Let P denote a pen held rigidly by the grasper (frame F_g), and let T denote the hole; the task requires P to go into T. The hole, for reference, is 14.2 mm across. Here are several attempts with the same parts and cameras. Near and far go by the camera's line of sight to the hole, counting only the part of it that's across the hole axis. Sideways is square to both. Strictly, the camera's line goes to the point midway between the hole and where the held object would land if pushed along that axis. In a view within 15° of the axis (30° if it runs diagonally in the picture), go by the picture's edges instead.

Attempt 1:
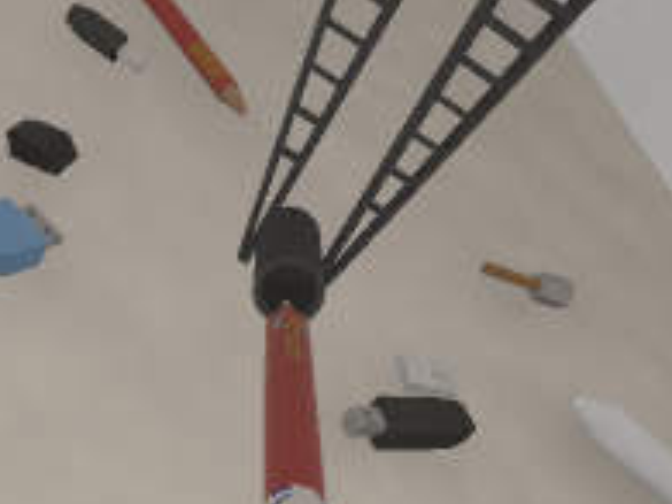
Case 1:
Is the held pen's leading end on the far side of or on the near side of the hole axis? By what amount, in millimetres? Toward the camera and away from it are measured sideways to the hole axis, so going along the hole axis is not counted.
Near side, 1 mm
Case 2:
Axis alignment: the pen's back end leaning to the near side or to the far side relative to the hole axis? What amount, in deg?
Near side, 1.2°

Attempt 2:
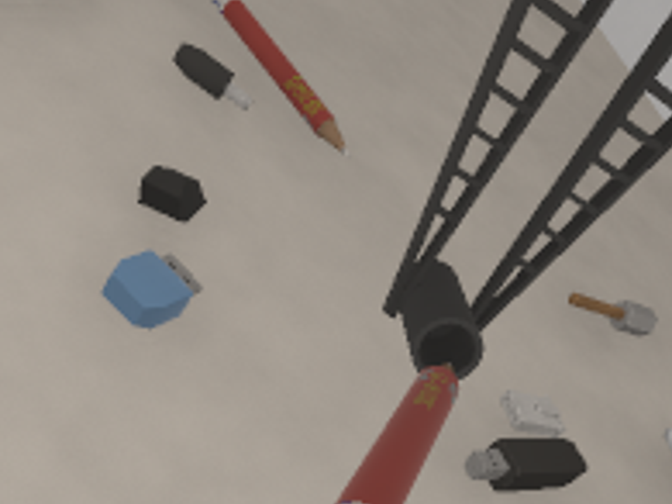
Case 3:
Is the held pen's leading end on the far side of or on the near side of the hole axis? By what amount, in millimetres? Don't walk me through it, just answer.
Near side, 2 mm
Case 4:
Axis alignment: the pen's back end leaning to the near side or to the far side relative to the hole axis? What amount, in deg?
Near side, 14.9°

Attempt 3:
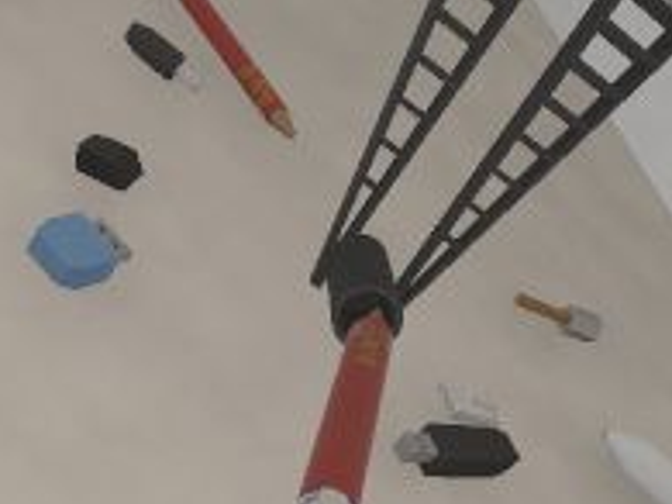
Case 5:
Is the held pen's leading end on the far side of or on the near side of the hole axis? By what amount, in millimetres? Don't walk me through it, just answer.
Near side, 6 mm
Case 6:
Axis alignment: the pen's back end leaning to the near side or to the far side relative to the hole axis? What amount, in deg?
Near side, 3.1°

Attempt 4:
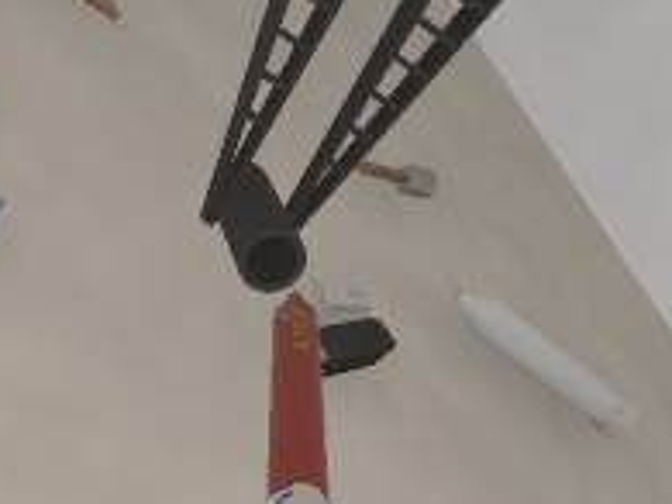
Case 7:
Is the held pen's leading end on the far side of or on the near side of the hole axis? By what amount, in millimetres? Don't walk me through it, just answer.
Near side, 4 mm
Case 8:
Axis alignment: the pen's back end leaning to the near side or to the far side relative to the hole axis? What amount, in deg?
Near side, 14.8°

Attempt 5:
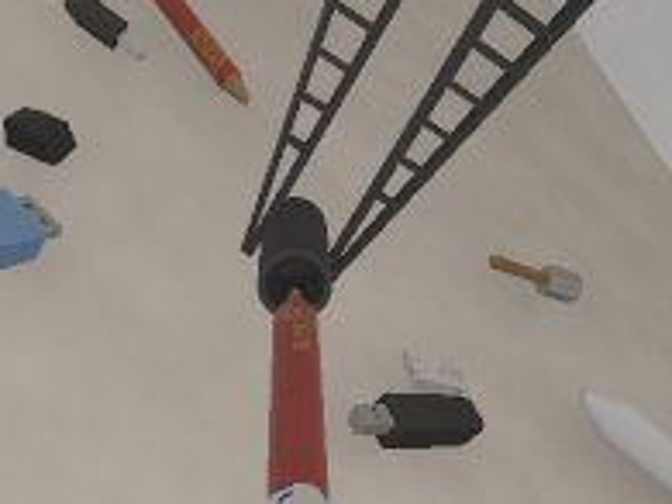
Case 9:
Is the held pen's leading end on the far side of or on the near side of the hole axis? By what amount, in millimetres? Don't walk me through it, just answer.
0 mm
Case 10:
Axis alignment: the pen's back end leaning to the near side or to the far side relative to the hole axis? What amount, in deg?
0.0°

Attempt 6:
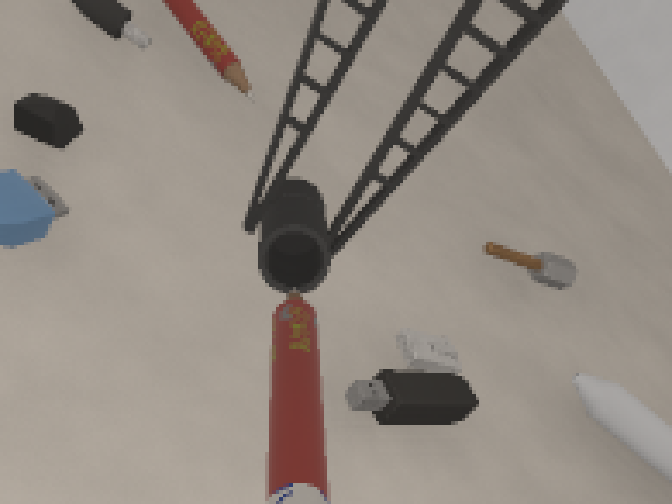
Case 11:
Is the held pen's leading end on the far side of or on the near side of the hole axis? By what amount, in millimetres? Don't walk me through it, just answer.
Far side, 2 mm
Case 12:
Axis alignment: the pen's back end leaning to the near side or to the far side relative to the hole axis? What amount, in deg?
0.0°

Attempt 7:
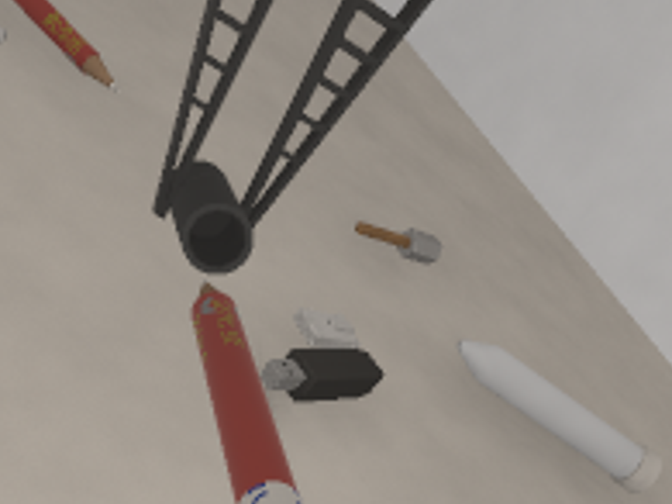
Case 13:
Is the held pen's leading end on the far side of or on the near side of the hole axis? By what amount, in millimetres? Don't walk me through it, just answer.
Far side, 2 mm
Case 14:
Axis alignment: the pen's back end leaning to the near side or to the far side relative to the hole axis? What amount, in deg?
Far side, 1.4°

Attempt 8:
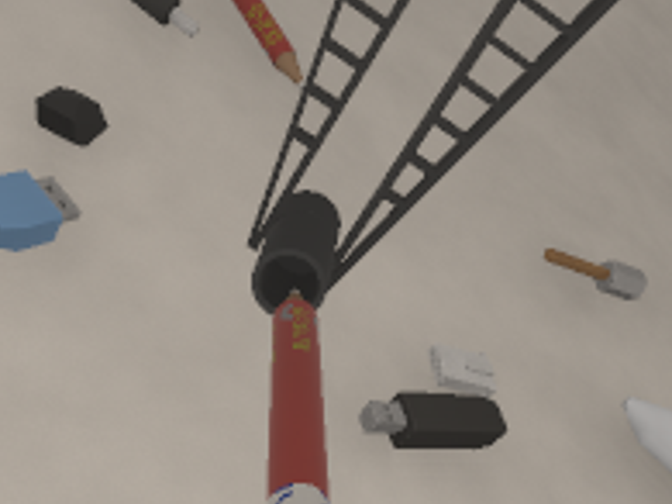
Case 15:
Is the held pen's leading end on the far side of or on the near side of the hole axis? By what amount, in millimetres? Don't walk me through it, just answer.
Far side, 1 mm
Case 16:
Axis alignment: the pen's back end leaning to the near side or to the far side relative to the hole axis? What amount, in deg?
Near side, 3.9°
